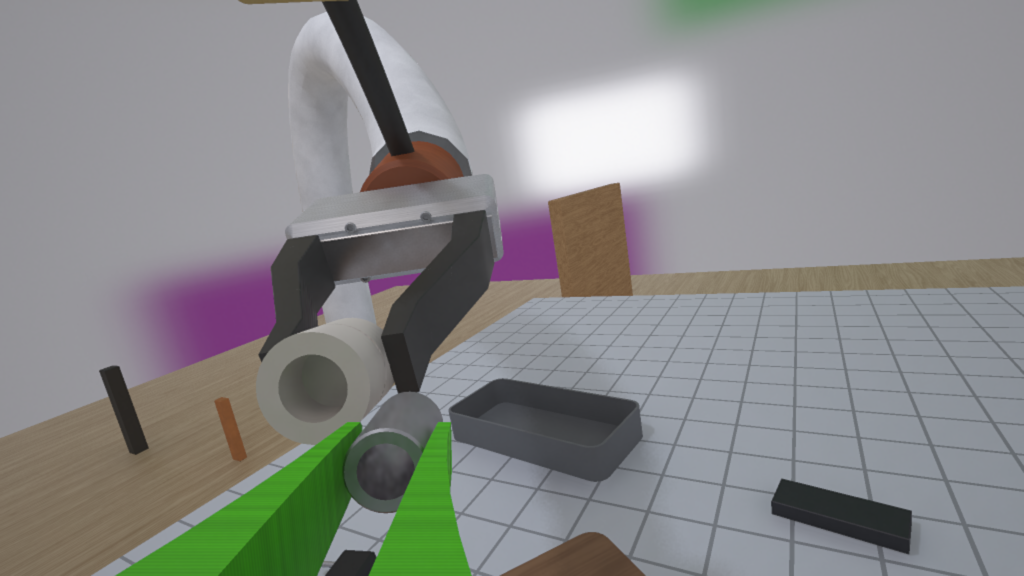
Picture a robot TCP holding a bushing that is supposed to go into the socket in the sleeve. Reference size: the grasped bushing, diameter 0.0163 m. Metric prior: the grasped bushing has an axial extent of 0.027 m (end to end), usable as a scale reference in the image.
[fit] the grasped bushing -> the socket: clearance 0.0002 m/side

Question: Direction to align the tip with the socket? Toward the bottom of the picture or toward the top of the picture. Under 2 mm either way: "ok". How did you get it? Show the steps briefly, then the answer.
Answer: Tip at (409, 425), socket at (313, 388)
Gap along the axis ≈ 0.5 mm
Pushed straight in, it lands at (409, 424)
Its miss has a component of 35.5 px toward the bottom of the picture
Scale that way ≈ 4.06 px/mm
Offset = 35.5 / 4.06 = 8.7 mm
=> Up
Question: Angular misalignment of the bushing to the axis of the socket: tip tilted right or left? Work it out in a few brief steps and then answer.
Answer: Tip at (409, 425)
20 mm back along its center line: (393, 457)
If it were straight, that would be at (388, 458)
The difference has a component of 4.6 px right
At about 4.98 px/mm, that's 4.6 / 4.98 = 0.9 mm
Its tail end leans asin(0.9 / 20) = 3° that way, so its tip points left
=> Left
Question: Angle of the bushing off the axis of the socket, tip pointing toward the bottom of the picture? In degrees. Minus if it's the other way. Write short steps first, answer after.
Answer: Tip at (409, 425)
20 mm back along its center line: (393, 457)
If it were straight, that would be at (388, 458)
The difference has a component of 1.1 px toward the top of the picture
At about 4.88 px/mm, that's 1.1 / 4.88 = 0.2 mm
Its tail end leans asin(0.2 / 20) = 1° that way, so its tip points toward the bottom of the picture
=> 1
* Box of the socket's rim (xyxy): [278, 354, 347, 422]
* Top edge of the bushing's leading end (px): (409, 391)
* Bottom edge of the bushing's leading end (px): (409, 458)
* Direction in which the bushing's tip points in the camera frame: [-0.05, -0.05, 1.00]
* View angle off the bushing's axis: 20 degrees
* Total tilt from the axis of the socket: 3 degrees
